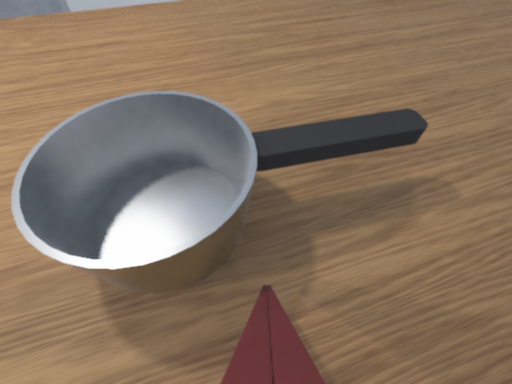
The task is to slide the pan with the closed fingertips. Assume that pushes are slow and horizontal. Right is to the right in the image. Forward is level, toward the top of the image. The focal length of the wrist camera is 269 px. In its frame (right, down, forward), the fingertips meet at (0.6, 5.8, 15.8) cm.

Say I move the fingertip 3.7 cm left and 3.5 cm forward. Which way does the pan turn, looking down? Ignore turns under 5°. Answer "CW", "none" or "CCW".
none

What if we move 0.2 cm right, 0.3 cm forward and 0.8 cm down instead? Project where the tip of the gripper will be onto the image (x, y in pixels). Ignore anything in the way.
(269, 289)

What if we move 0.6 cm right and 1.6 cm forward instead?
(276, 264)

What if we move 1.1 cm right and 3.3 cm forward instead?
(281, 238)

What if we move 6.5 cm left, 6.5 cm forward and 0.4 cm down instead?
(177, 201)
